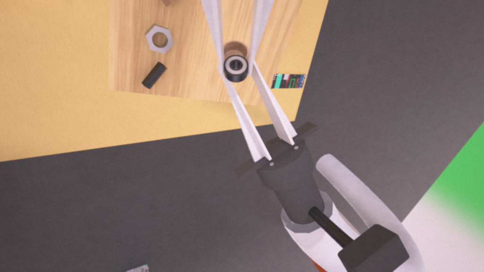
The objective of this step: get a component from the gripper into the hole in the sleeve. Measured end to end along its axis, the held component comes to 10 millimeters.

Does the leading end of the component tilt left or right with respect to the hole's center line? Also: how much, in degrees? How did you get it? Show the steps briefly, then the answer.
Leading end at [235, 72]
10 mm back along its center line: [236, 65]
If it were straight, that would be at [236, 64]
The difference has a component of 0.5 px left
At about 1.21 px/mm, that's 0.5 / 1.21 = 0.4 mm
Its tail end leans asin(0.4 / 10) = 2° that way, so its leading end points right
So: Right, 2°
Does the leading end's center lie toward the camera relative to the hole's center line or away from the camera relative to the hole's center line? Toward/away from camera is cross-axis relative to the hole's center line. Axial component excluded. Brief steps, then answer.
Leading end at [235, 72], hole at [235, 51]
Gap along the axis ≈ 2.3 mm
Pushed straight in, it lands at [235, 73]
Its miss has a component of 22.6 px toward the camera
Scale that way ≈ 0.9 px/mm
Offset = 22.6 / 0.9 = 25.1 mm
So: Toward
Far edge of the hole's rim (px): [236, 42]
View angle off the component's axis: 35°
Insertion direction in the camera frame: [-0.08, 0.37, 0.93]
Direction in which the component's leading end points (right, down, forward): [-0.04, 0.32, 0.95]
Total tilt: 4°
